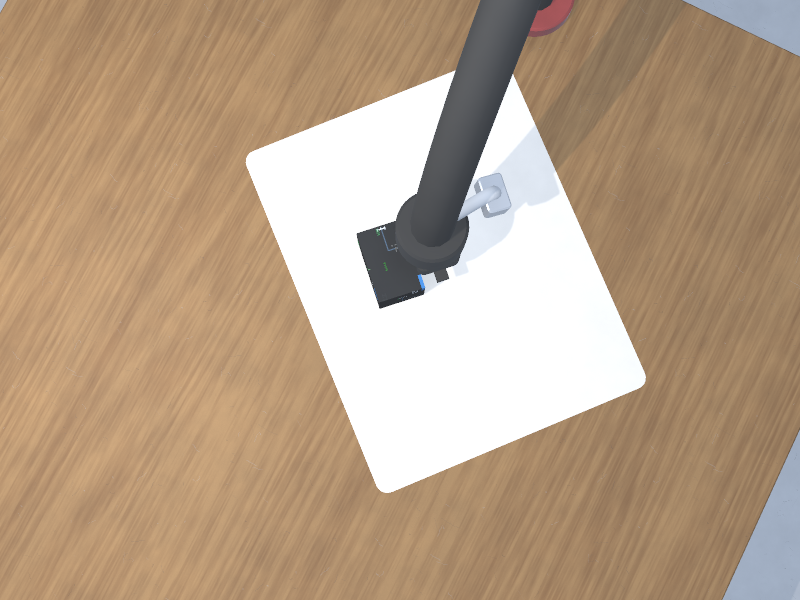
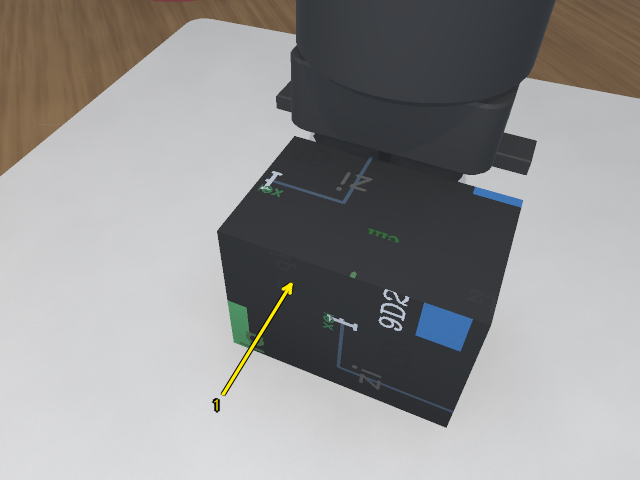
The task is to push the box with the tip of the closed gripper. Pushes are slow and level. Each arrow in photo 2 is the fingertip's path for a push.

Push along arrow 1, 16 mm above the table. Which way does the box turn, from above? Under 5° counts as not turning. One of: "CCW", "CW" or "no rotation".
CW
